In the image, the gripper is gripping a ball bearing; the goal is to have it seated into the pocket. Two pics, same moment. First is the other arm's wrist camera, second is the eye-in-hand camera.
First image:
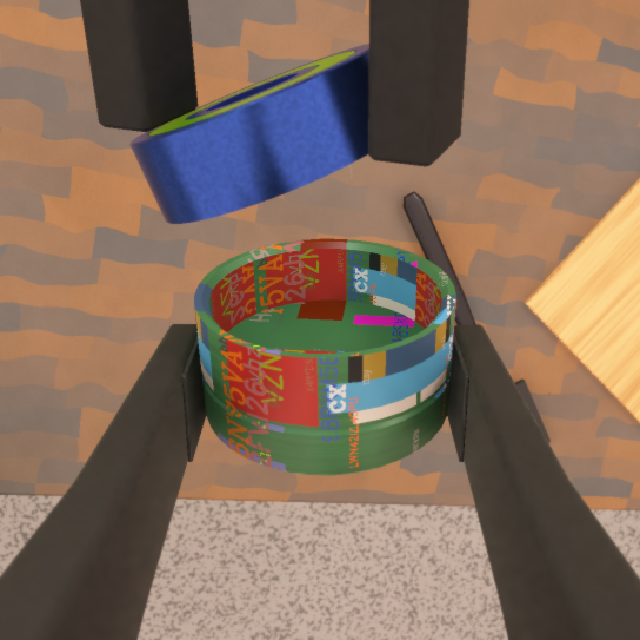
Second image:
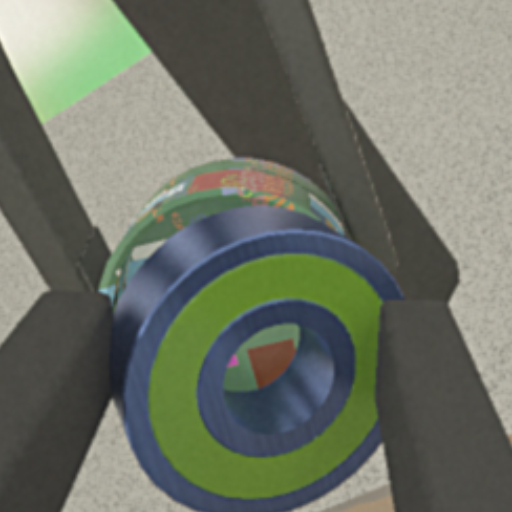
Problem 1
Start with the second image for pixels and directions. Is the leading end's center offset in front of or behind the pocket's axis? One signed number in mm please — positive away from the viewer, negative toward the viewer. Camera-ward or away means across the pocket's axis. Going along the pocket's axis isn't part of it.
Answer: -6.9

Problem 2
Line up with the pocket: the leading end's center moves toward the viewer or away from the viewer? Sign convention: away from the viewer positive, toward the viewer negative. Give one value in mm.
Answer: 6.9

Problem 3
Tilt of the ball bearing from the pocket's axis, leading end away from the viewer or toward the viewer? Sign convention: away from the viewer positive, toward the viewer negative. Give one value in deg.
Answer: 4

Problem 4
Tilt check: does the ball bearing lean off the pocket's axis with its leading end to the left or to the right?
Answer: left

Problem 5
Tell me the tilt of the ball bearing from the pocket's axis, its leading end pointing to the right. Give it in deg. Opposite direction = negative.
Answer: -21
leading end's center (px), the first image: (283, 169)
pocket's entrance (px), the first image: (325, 290)
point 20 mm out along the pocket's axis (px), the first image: (323, 183)
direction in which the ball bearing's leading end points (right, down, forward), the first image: [0.35, 0.86, 0.36]
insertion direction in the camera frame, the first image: [0.00, 0.87, 0.50]
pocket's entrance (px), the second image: (232, 316)
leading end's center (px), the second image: (249, 342)
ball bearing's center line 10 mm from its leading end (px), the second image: (272, 370)
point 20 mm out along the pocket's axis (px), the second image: (222, 369)
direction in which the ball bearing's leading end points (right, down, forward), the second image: [-0.40, -0.22, 0.89]
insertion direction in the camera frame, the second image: [-0.04, -0.24, 0.97]
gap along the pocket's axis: 23.9 mm
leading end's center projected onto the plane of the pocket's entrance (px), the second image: (257, 283)
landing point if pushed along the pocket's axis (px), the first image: (289, 301)

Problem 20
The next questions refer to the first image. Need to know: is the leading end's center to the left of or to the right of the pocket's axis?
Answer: left

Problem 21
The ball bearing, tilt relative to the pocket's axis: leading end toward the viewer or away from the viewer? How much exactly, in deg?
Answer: toward, 9°
